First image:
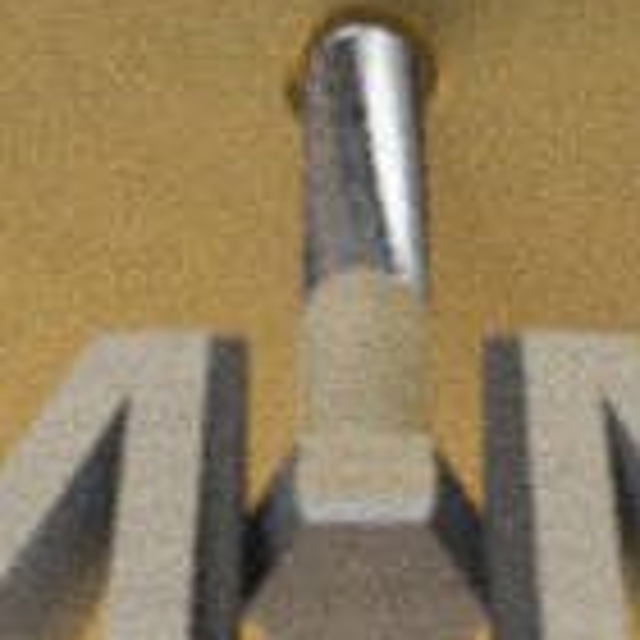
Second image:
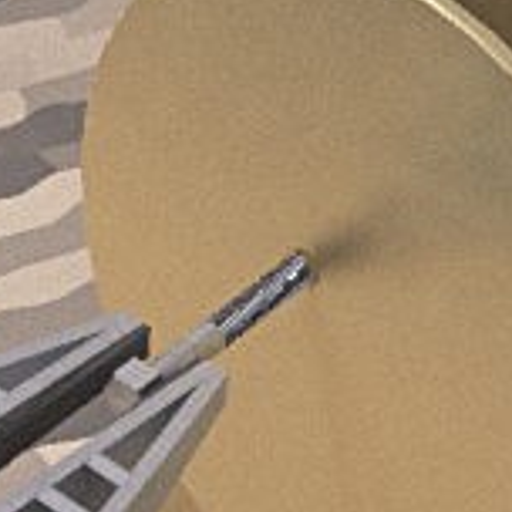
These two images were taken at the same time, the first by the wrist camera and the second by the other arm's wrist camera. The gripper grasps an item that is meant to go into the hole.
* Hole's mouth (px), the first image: (367, 81)
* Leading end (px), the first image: (365, 76)
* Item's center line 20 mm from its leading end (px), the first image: (365, 333)
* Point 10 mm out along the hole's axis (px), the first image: (337, 185)
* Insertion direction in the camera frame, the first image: [0.12, -0.28, 0.95]
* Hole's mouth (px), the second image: (302, 270)
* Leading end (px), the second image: (300, 268)
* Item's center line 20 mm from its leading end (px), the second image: (209, 338)
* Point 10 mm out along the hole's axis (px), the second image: (252, 296)
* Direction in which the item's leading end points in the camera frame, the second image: [0.64, -0.45, 0.62]
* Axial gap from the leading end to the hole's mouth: 0 mm
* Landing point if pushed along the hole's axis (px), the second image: (302, 267)
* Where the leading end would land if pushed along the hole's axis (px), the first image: (367, 72)
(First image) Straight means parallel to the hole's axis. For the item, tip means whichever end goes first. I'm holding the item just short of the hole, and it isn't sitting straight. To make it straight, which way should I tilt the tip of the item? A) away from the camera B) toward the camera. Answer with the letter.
A
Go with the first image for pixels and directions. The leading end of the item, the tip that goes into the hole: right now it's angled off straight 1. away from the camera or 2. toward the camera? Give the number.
2
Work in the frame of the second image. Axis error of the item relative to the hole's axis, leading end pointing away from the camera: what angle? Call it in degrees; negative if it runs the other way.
+1
